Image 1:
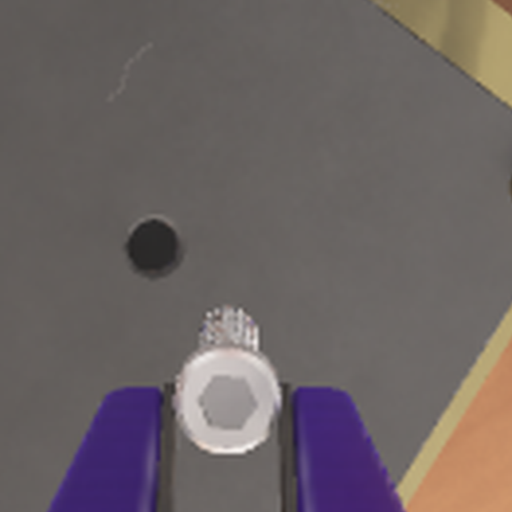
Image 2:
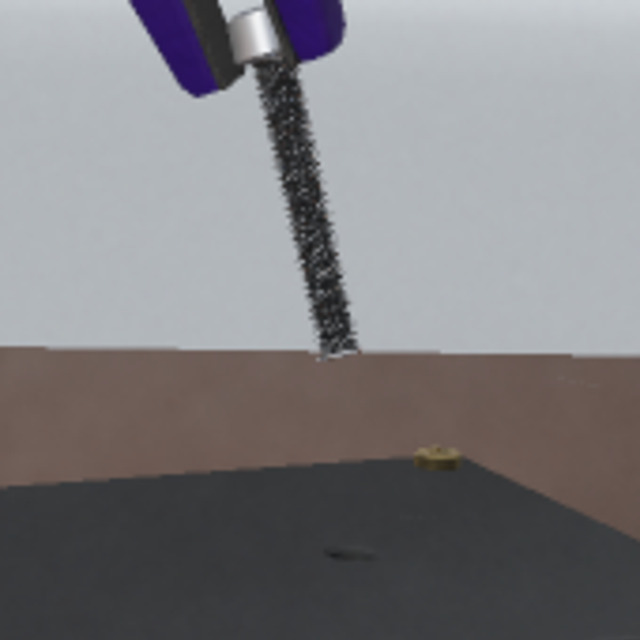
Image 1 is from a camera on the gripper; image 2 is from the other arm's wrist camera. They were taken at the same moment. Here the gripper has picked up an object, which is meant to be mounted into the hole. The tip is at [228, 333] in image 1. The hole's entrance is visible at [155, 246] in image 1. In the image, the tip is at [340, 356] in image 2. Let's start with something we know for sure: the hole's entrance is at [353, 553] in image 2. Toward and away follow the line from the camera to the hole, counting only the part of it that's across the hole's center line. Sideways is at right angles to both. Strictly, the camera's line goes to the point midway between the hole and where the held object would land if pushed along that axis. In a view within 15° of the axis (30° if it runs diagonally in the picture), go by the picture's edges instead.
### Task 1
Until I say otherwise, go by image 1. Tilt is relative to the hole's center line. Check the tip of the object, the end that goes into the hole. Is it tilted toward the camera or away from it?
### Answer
Away from it
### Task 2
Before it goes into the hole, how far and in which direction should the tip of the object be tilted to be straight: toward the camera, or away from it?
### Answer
18° toward the camera
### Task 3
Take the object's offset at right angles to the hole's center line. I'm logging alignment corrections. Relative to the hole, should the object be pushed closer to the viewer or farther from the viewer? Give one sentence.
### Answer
It should be pushed closer to the viewer.
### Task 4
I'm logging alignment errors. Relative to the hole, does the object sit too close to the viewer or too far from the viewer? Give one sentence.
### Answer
It sits too far from the viewer.
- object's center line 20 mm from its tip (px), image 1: [228, 369]
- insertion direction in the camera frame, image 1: [-0.33, -0.10, 0.94]
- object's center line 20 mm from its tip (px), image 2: [296, 160]
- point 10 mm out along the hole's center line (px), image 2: [357, 460]
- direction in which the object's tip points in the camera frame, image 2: [0.24, 0.95, 0.21]
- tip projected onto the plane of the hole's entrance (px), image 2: [330, 563]
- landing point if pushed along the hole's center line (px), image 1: [157, 298]
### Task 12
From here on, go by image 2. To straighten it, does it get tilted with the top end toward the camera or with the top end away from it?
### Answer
Top toward
